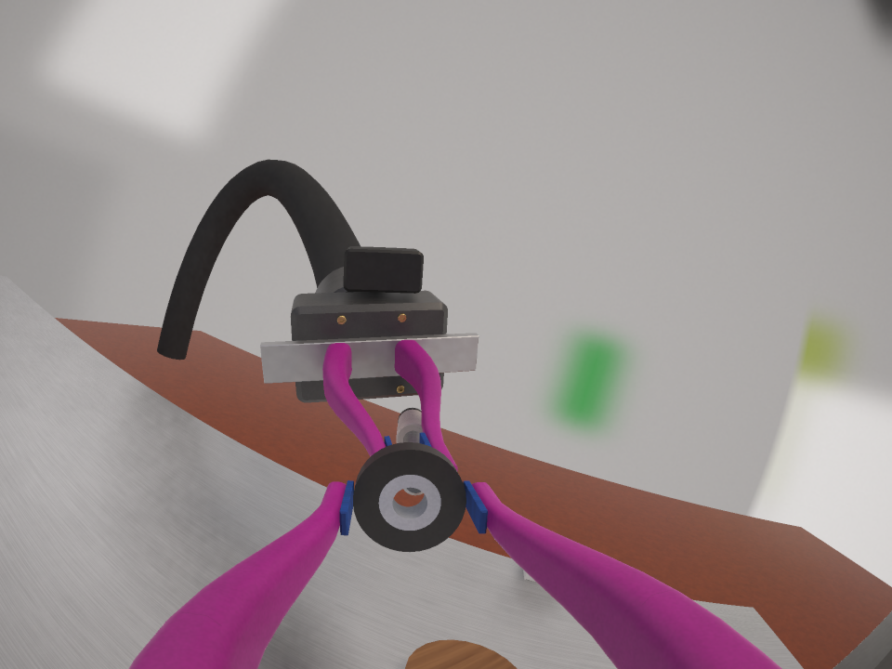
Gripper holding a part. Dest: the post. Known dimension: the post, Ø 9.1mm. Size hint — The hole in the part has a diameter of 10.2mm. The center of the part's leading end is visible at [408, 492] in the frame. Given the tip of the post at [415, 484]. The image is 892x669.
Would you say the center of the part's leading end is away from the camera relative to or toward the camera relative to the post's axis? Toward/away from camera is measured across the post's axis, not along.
Away
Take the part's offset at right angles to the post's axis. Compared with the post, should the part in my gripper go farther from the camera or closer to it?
It should go closer to the camera.
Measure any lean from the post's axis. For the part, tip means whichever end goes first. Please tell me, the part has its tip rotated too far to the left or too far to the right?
Too far to the left.
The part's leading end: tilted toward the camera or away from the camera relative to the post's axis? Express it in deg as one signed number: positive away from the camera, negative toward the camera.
0.0
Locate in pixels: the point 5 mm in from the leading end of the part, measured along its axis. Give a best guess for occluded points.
[409, 497]
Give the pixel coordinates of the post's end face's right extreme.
[425, 483]
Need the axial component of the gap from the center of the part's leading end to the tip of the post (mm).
3 mm
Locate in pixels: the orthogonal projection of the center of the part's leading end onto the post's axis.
[415, 487]
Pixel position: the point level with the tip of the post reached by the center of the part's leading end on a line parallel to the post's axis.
[408, 489]
